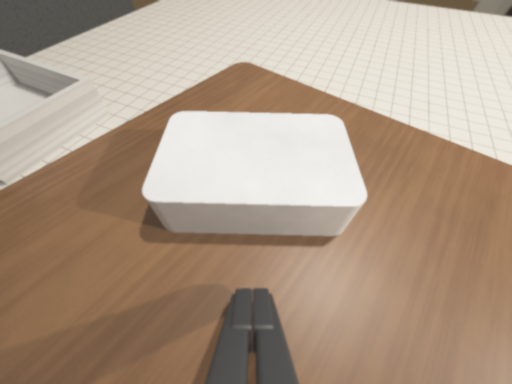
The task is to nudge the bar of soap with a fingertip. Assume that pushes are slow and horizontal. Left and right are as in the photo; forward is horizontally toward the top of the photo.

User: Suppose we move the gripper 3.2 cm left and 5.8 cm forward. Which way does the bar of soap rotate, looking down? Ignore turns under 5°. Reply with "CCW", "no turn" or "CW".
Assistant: CW
